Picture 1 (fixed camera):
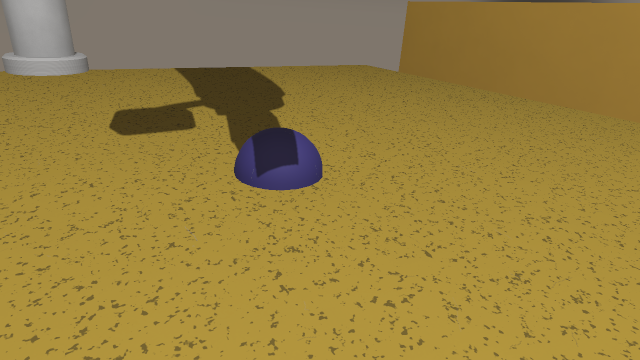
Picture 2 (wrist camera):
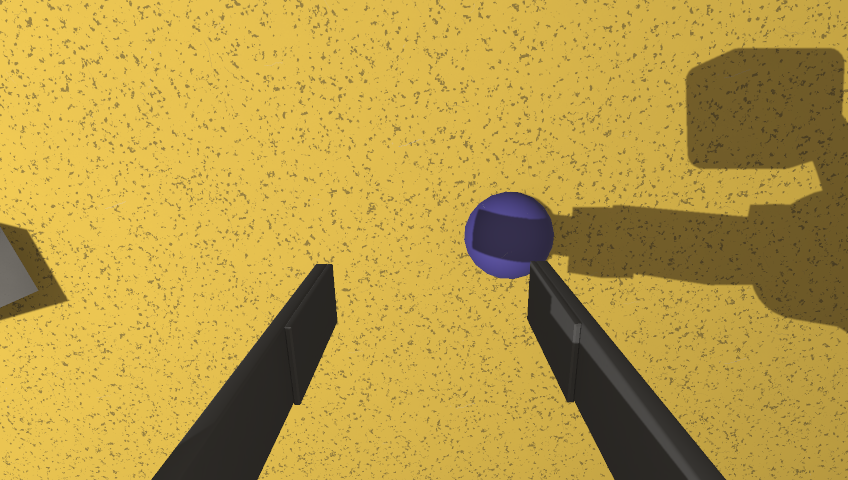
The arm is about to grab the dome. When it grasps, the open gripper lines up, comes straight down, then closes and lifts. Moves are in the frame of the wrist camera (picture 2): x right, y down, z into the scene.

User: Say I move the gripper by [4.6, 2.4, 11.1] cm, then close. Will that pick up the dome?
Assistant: No

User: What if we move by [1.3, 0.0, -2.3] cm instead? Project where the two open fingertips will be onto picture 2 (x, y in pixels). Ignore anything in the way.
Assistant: [366, 304] and [601, 301]

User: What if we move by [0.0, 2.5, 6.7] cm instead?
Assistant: [365, 326] and [492, 325]
